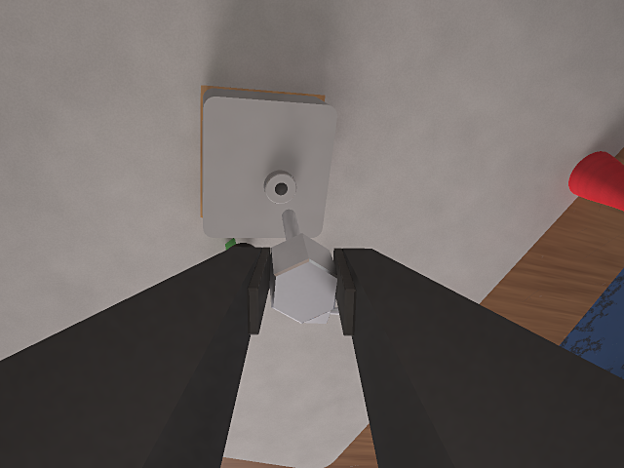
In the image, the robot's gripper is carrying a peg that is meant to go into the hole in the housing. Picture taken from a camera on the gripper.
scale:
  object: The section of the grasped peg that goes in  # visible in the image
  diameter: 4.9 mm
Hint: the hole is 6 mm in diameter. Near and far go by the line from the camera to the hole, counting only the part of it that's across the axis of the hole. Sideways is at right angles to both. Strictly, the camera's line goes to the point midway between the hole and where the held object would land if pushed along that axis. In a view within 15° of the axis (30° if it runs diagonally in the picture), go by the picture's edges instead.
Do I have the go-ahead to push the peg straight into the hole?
Not yet. Swing the peg's back end 4.9° right and 4.6° away from the camera, pivoting on its tip. Move the peg 2.1 mm right and 8.8 mm away from the camera. Then push it straight in.
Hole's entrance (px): [281, 189]
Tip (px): [288, 215]
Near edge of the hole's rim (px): [278, 183]
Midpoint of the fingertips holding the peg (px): [302, 264]
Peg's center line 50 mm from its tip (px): [304, 288]
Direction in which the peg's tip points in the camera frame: [-0.10, -0.41, 0.91]
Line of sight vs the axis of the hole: 21.5°
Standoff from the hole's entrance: 48.2 mm
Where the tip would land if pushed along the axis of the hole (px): [268, 174]
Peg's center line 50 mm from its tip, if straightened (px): [326, 293]
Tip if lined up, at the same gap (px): [304, 233]
